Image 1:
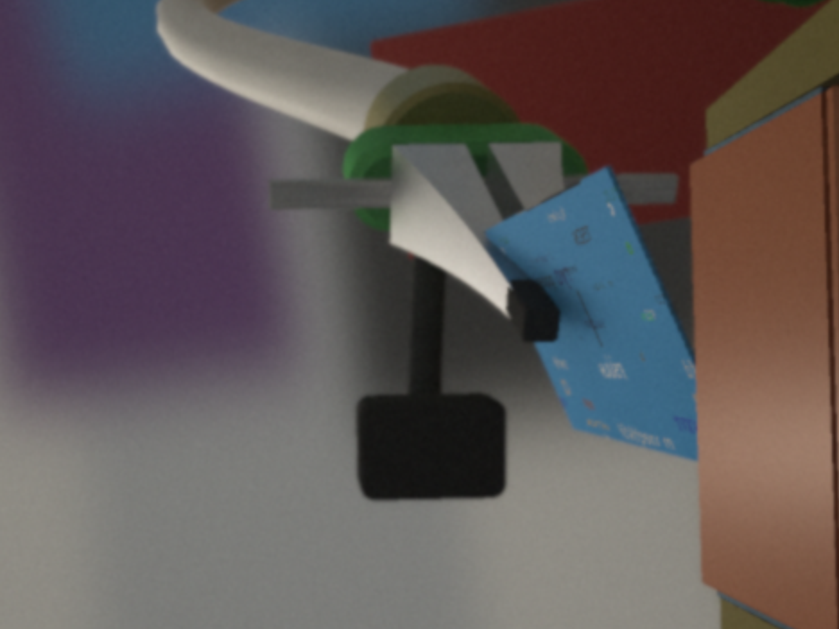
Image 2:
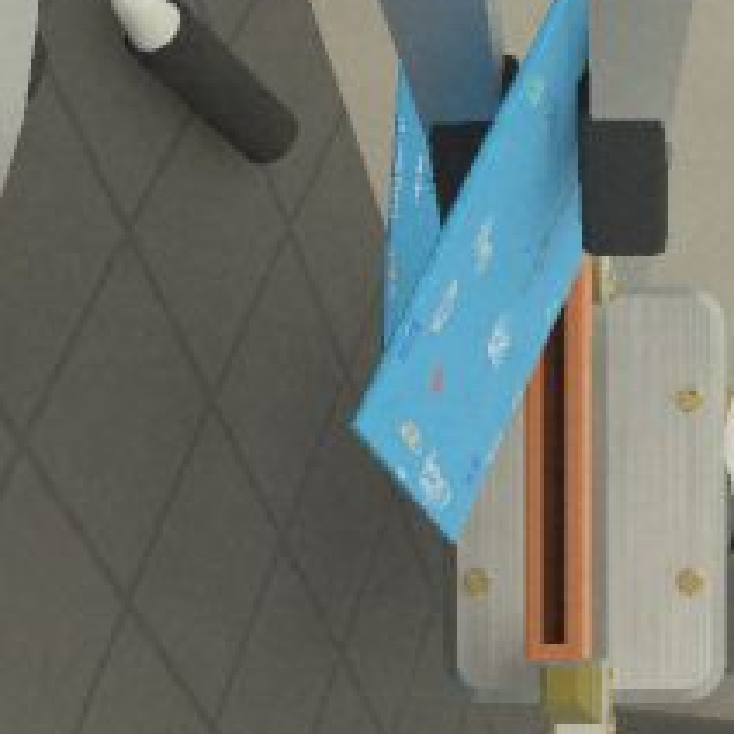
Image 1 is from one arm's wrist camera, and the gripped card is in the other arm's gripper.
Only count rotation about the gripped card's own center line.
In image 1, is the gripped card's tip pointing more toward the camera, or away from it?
Toward
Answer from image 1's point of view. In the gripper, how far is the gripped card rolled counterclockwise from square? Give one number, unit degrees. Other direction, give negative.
24
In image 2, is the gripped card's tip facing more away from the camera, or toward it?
Away
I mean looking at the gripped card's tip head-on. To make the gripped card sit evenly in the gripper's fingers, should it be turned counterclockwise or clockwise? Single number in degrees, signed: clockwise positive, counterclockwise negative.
24
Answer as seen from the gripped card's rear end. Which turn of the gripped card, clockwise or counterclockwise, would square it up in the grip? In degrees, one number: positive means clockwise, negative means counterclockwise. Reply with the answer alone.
-24
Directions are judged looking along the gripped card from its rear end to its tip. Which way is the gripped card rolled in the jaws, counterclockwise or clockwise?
Clockwise
